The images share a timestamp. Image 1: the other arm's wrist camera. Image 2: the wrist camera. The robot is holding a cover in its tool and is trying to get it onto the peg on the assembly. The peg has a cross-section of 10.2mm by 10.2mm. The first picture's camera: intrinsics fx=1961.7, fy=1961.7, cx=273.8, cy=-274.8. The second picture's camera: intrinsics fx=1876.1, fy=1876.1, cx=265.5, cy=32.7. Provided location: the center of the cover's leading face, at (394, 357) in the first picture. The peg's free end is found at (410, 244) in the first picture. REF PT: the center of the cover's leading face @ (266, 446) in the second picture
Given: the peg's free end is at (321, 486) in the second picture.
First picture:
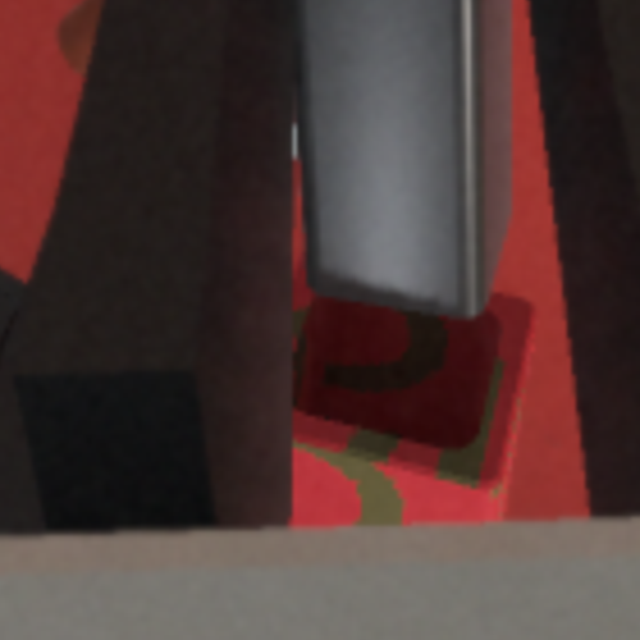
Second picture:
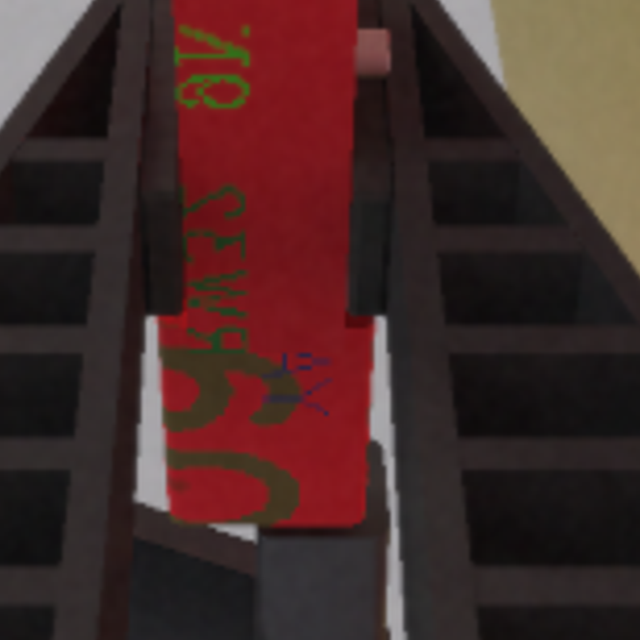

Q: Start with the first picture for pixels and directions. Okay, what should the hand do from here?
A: Tilt the cover's tail end 7° right, pivoting on its leading end. Move the cover 1 mm right and 4 mm farther from the camera. Then guide it straight on.
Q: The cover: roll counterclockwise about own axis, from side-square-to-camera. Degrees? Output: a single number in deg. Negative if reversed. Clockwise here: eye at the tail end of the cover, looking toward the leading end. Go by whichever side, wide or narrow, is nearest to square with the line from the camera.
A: +7
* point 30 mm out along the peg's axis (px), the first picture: (422, 609)
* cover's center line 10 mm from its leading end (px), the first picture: (378, 481)
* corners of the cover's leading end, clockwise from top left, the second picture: (175, 371), (358, 371), (365, 527), (167, 527)
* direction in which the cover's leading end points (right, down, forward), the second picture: [0.00, 0.76, 0.65]
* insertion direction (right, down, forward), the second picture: [0.00, 0.83, 0.56]
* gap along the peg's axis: 5 mm
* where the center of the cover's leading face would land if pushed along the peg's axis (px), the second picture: (266, 488)
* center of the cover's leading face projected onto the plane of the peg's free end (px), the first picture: (392, 295)
